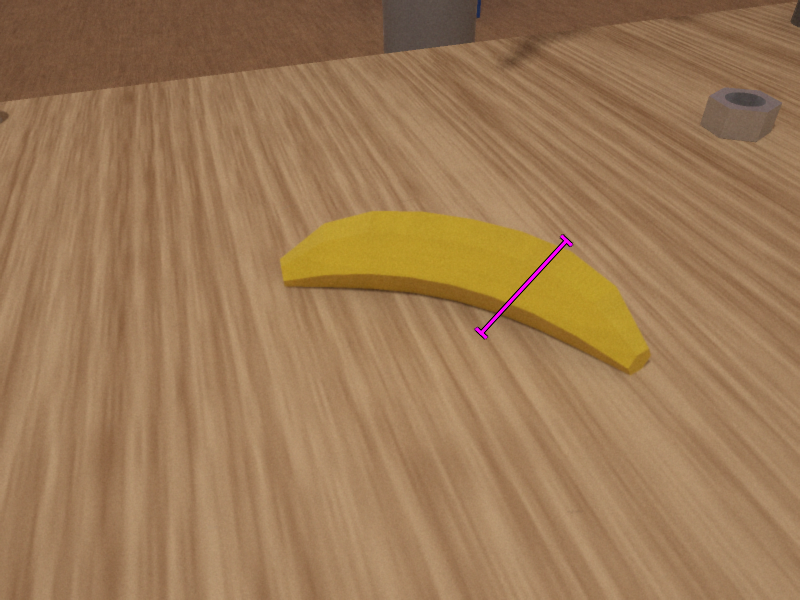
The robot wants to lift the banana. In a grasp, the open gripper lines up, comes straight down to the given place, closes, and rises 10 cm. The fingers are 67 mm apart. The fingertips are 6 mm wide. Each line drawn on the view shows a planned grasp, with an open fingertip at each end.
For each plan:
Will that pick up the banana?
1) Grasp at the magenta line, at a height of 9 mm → Yes
